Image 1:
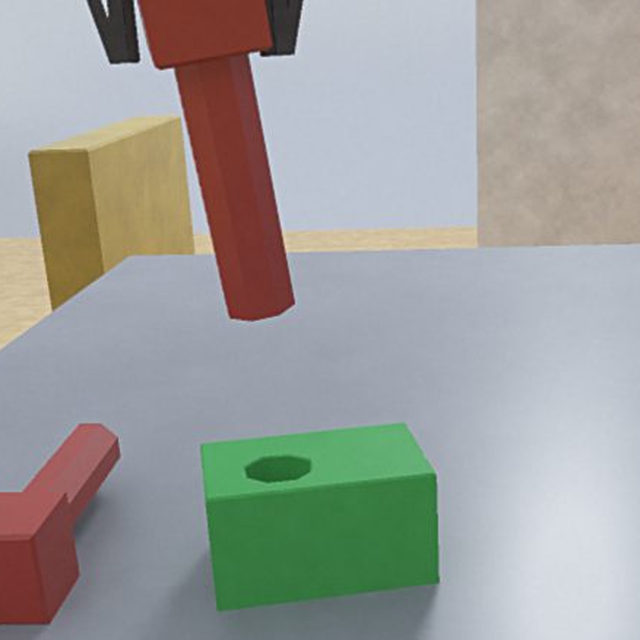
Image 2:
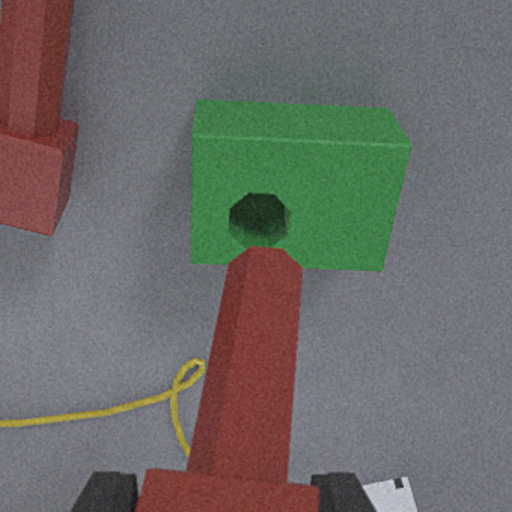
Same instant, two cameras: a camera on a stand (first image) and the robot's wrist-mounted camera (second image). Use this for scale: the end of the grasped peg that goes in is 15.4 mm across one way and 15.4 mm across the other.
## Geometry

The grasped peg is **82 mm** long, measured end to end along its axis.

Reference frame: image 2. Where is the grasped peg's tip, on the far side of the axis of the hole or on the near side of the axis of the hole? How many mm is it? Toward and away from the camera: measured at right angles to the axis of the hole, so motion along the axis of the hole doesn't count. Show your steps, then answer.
Image 2: tip at (265, 277), hole at (258, 222)
Image 1: tip at (260, 306), hole at (278, 467)
Let g be the gap along the axis, d the offset away from image 2's camera, and s the offset to the right in image 2
s ≈ 0.3 mm
In image 2 it looks 11.4 mm out along the axis: 0.44 g + 0.9 d = 11.4
In image 1 it looks 37.5 mm out along the axis: 0.92 g - 0.37 d + 0.09 s = 37.5
Solving: g = 38.3 mm, d = -6.1 mm
Answer: 6.1 mm to the near side
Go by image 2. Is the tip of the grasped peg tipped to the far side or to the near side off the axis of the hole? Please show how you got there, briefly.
Tip at (265, 277)
50 mm back along its center line: (237, 477)
If it were straight, that would be at (280, 451)
The difference has a component of 26.2 px to the far side
At about 4.45 px/mm, that's 26.2 / 4.45 = 5.9 mm
Its tail end leans asin(5.9 / 50) = 7° that way, so its tip points to the near side
Answer: near side
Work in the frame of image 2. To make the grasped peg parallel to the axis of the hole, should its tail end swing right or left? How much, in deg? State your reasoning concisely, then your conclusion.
Tip at (265, 277)
50 mm back along its center line: (237, 477)
If it were straight, that would be at (280, 451)
The difference has a component of 46.1 px left
At about 6.55 px/mm, that's 46.1 / 6.55 = 7.0 mm
Its tail end leans asin(7.0 / 50) = 8° that way, so its tip points right
Answer: 8 deg right
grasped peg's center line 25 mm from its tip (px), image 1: (239, 201)
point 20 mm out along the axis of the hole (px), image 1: (272, 388)
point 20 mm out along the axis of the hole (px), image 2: (262, 260)
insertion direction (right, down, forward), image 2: [0.01, -0.62, 0.78]
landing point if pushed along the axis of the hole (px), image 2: (258, 200)
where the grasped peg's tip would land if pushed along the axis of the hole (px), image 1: (273, 458)
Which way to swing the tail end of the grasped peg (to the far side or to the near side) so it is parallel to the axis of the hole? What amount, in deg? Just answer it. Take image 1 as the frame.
8 deg to the far side
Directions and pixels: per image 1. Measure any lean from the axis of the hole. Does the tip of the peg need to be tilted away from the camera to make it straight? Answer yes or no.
no
